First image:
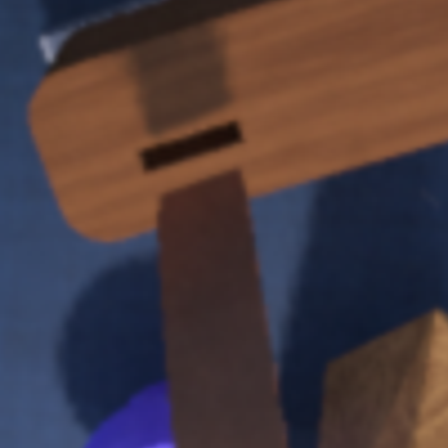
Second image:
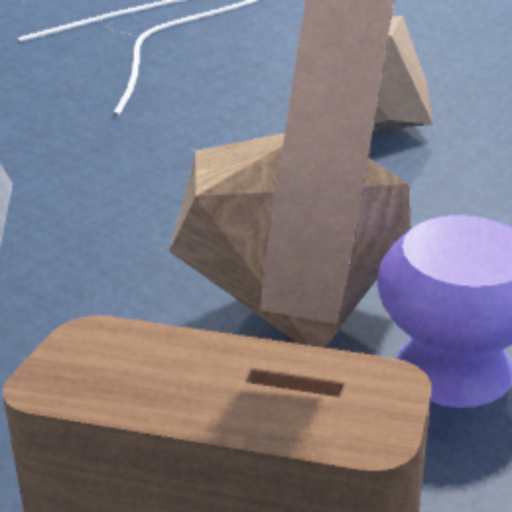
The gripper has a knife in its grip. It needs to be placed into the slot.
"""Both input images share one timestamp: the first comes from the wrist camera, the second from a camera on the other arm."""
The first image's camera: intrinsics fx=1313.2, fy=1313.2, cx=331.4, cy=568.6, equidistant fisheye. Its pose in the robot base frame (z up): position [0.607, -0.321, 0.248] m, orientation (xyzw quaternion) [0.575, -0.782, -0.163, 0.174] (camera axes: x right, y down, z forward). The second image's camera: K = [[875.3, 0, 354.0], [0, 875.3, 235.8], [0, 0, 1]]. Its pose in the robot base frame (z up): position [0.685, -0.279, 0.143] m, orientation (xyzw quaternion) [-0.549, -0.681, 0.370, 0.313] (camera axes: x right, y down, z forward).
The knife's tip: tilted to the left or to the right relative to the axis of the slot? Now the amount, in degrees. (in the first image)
left, 2°
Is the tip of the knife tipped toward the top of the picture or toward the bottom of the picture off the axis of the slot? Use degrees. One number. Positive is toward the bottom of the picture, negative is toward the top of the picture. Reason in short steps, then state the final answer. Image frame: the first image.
Tip at (199, 182)
50 mm back along its center line: (226, 425)
If it were straight, that would be at (207, 299)
The difference has a component of 137.2 px toward the bottom of the picture
At about 7.95 px/mm, that's 137.2 / 7.95 = 17.3 mm
Its rear end leans asin(17.3 / 50) = 20° that way, so its tip points toward the top of the picture
Answer: -20
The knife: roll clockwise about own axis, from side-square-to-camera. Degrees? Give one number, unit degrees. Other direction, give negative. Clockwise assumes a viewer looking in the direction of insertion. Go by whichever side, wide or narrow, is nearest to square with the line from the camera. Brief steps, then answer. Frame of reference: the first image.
Across its tip, its midline runs from (159, 196) to (240, 168)
Square to the camera, that would run from (156, 187) to (242, 177)
So it's rolled about 16° anticlockwise
Answer: -16
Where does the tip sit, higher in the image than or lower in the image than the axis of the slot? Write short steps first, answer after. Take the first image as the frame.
Tip at (199, 182), slot at (190, 146)
Gap along the axis ≈ 10.8 mm
Pushed straight in, it lands at (198, 164)
Its miss has a component of 18.4 px toward the bottom of the picture
Scale that way ≈ 6.22 px/mm
Offset = 18.4 / 6.22 = 3.0 mm
Answer: lower
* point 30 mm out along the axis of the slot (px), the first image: (193, 199)
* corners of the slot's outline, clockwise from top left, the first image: (137, 151), (237, 119), (244, 141), (145, 173)
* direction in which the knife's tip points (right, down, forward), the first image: [-0.14, -0.79, 0.60]
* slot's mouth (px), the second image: (294, 382)
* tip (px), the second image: (298, 316)
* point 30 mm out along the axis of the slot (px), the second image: (296, 218)
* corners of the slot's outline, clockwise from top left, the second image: (251, 368), (344, 383), (339, 396), (244, 381)
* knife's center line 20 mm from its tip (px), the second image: (318, 195)
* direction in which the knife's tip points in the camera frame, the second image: [-0.17, 0.98, 0.14]
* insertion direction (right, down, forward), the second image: [-0.04, 0.89, 0.45]
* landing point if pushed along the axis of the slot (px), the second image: (297, 371)
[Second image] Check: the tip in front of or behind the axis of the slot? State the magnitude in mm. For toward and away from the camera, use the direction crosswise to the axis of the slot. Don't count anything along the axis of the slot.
behind, 3.1 mm
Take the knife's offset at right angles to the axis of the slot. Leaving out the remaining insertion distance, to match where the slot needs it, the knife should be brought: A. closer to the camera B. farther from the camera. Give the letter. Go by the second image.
A
